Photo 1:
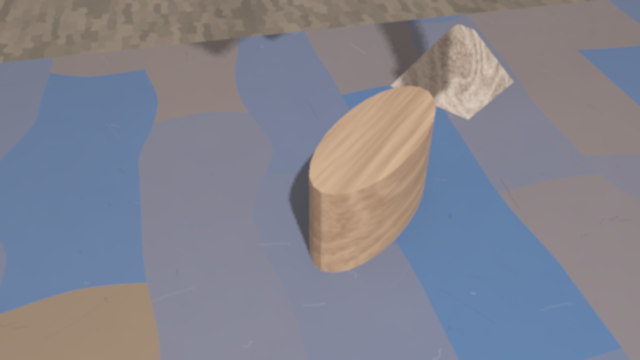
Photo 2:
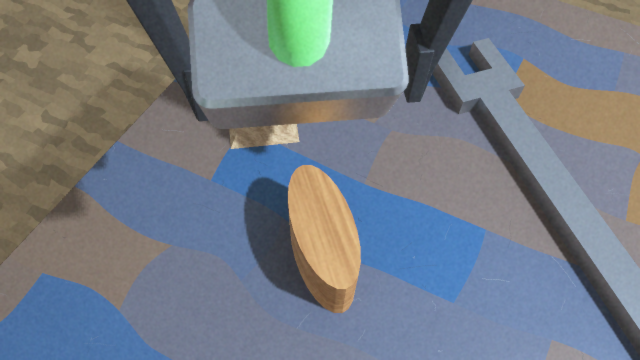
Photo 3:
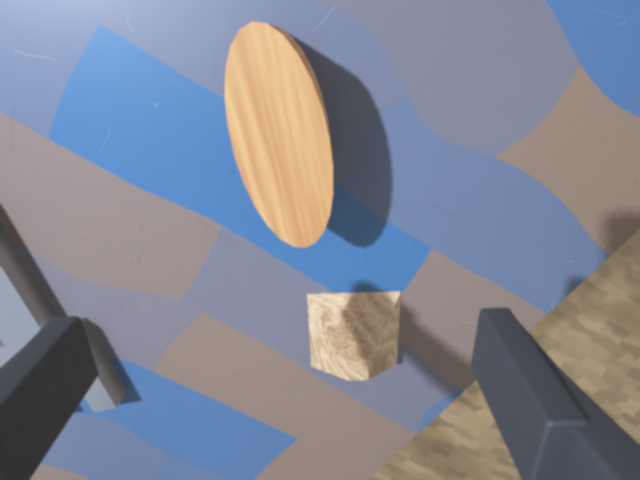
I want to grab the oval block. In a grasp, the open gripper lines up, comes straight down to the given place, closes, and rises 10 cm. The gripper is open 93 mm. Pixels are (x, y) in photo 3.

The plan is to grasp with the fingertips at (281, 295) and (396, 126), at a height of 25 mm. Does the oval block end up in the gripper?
No.
